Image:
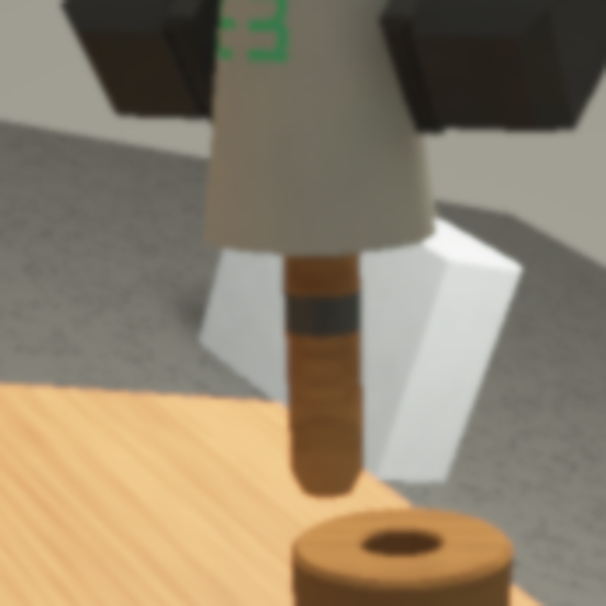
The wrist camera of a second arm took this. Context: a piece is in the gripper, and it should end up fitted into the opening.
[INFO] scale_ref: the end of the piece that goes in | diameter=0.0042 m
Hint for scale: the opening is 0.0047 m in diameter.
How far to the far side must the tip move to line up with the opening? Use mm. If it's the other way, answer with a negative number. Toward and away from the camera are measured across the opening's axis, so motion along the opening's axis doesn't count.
0
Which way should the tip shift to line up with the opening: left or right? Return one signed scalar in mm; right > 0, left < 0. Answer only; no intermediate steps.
4
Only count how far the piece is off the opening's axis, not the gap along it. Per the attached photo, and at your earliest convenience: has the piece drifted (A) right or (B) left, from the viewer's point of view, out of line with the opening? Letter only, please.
B
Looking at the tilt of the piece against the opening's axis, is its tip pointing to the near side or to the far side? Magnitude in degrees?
0.0°
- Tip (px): (327, 490)
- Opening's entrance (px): (401, 541)
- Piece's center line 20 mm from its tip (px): (317, 113)
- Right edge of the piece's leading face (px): (353, 490)
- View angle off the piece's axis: 72.1°
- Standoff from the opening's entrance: 3 mm
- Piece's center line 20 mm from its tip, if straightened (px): (317, 113)
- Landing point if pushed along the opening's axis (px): (329, 544)
